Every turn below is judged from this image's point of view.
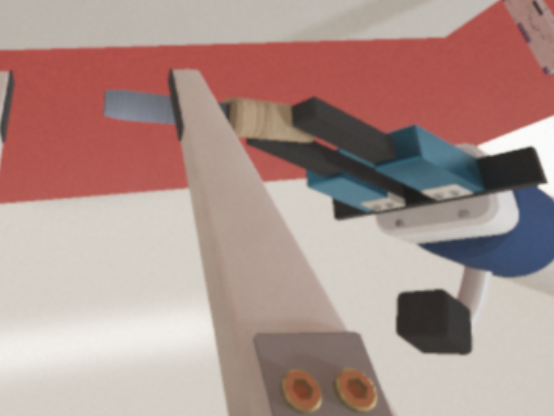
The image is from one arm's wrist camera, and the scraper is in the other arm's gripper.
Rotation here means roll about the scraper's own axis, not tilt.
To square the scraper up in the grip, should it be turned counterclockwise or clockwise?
Counterclockwise
